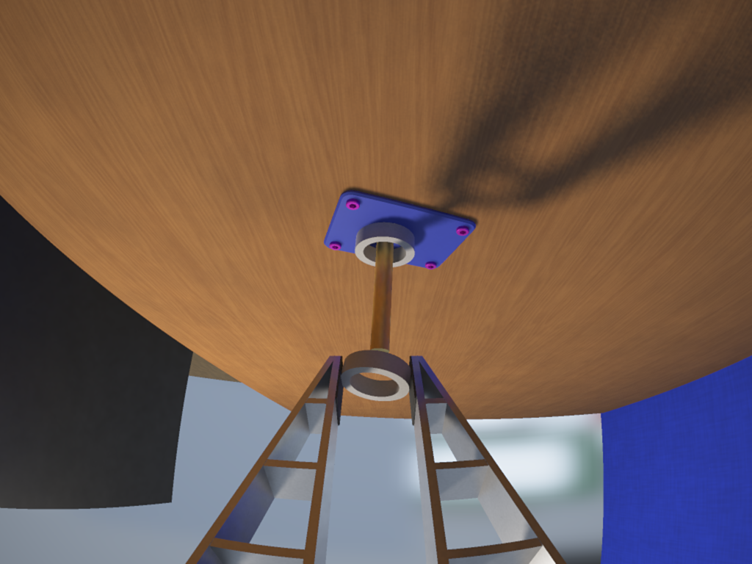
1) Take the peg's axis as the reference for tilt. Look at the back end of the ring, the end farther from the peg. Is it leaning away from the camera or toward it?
Toward it

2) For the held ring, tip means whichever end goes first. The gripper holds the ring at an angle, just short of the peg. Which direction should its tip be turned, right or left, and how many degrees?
Left, 6 degrees
